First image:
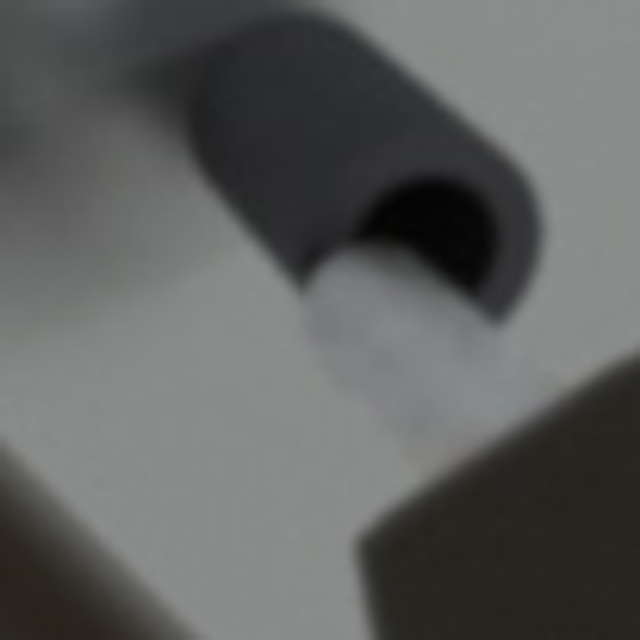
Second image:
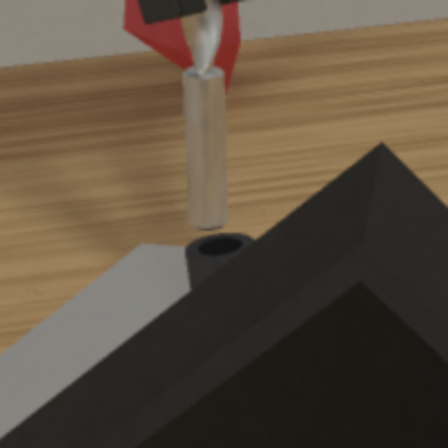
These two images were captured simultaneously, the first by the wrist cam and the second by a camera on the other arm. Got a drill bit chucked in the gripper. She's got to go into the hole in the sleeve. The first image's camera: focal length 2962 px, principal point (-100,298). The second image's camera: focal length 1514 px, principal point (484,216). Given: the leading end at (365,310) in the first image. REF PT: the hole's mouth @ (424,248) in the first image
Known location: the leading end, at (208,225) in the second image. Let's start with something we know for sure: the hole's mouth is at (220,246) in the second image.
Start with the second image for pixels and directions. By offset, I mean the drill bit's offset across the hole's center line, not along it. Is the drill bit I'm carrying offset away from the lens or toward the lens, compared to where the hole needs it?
It's offset away from the lens.
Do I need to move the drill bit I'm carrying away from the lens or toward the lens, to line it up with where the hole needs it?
I need to move it toward the lens.
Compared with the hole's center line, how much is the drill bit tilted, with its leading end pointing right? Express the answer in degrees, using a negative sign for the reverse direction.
-5.7
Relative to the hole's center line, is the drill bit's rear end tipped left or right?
right
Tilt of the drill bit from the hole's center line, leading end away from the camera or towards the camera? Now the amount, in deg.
towards, 2.0°
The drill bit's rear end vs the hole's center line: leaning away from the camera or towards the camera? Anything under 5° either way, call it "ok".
ok
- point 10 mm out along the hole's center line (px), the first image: (488,311)
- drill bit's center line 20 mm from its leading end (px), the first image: (478,420)
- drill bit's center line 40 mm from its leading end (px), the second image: (202,25)
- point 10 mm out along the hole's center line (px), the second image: (213,199)
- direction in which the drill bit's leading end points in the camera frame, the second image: [-0.03, 0.94, 0.33]
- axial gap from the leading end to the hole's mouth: 3.0 mm
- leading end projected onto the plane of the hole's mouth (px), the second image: (210,238)
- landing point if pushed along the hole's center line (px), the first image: (348,292)
